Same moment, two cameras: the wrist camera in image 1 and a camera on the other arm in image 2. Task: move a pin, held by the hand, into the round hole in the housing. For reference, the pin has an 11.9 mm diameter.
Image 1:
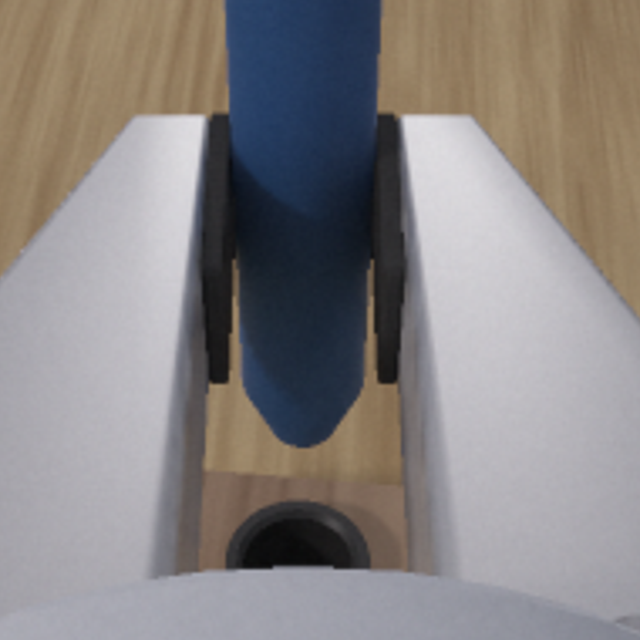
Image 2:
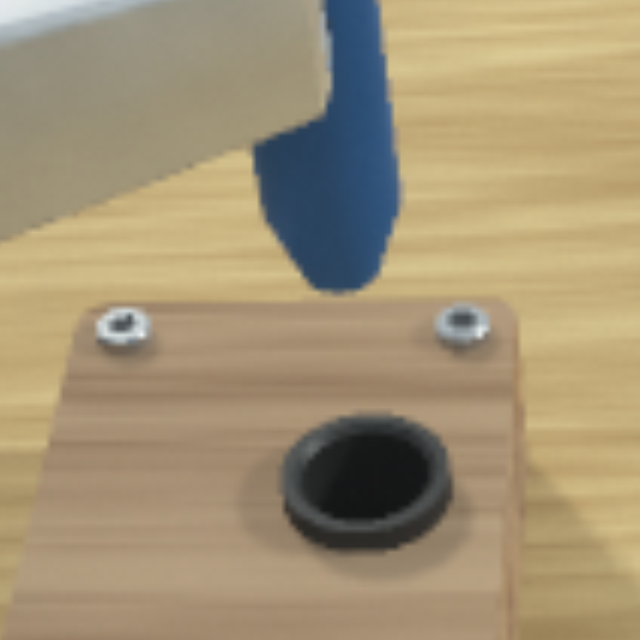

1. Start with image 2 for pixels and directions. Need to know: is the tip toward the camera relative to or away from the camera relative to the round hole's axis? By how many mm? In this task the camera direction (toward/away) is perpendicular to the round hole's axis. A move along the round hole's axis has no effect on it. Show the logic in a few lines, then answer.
Image 2: tip at [341, 269], round hole at [364, 471]
Image 1: tip at [303, 420], round hole at [297, 560]
Let g be the gap along the axis, d the offset away from image 2's camera, and s the offset to the right in image 2
s ≈ 0.5 mm
In image 2 it looks 17.4 mm out along the axis: 0.73 g + 0.68 d = 17.4
In image 1 it looks 0.6 mm across the axis (right is positive): -1.0 d - 0.07 s = 0.6
Solving: g = 24.4 mm, d = -0.6 mm
Answer: toward, 0.6 mm
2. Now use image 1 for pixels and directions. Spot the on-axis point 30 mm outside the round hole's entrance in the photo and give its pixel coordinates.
[296, 388]
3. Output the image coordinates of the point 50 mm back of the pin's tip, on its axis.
[303, 15]
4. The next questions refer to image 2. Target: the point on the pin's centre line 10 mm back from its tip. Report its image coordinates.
[327, 173]
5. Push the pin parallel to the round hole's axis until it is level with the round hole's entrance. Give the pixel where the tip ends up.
[371, 475]
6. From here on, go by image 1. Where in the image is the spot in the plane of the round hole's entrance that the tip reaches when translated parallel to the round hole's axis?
[303, 555]
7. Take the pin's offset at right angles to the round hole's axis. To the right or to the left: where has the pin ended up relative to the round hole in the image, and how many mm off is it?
To the right, 0.6 mm
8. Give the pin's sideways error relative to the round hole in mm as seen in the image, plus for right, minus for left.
+0.6 mm
